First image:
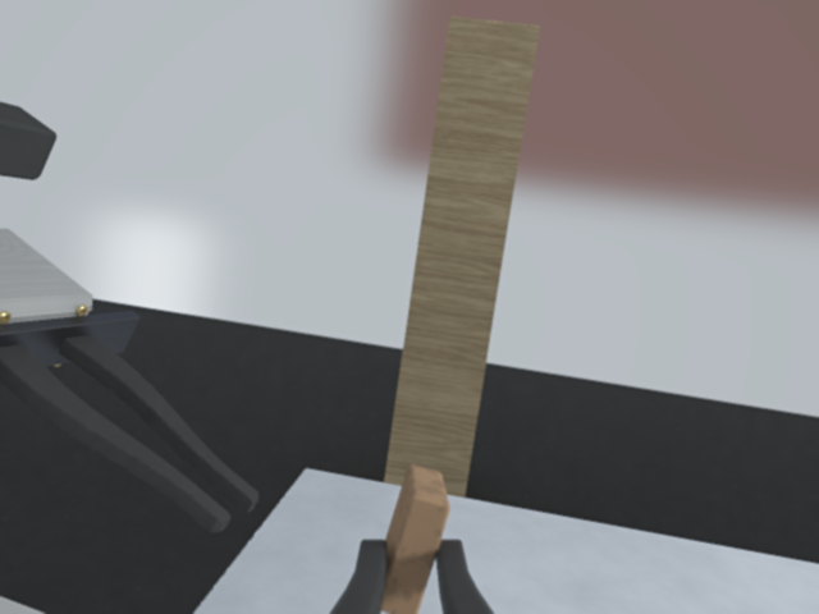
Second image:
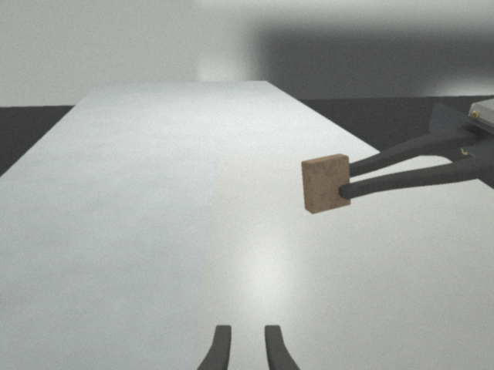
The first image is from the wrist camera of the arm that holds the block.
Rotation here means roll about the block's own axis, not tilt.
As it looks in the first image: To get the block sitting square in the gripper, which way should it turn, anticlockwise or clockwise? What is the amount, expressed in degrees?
17° anticlockwise

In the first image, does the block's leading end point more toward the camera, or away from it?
away

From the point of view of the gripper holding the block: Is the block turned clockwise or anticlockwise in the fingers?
clockwise

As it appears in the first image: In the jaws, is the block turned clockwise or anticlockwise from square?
clockwise

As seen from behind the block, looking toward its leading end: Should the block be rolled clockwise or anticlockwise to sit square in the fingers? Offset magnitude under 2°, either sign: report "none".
anticlockwise
